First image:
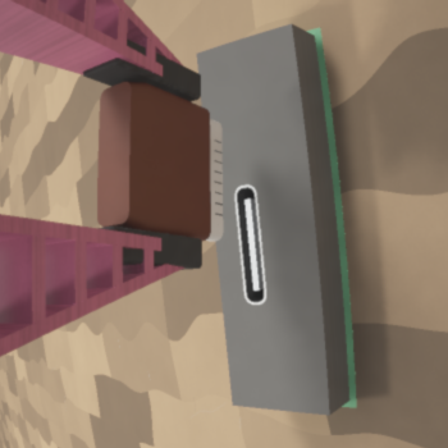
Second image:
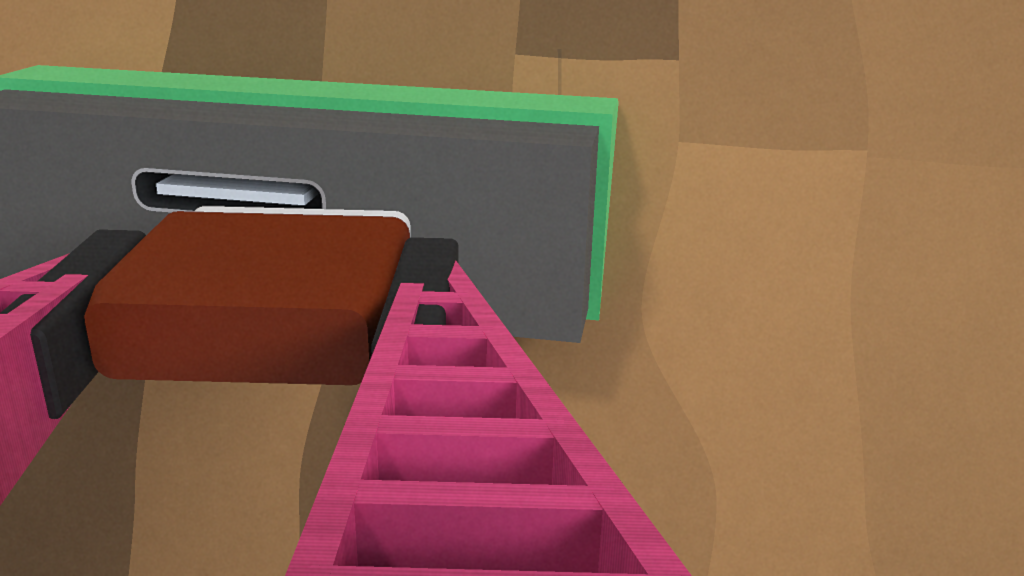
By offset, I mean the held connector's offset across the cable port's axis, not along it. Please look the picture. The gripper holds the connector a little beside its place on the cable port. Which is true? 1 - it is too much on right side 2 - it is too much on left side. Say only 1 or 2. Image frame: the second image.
1

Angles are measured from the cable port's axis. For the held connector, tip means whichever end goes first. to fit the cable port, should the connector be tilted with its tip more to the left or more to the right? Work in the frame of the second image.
right

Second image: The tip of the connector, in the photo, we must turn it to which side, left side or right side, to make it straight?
right

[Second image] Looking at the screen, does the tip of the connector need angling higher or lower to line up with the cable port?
Lower

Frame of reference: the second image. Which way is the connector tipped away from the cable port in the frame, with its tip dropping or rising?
rising
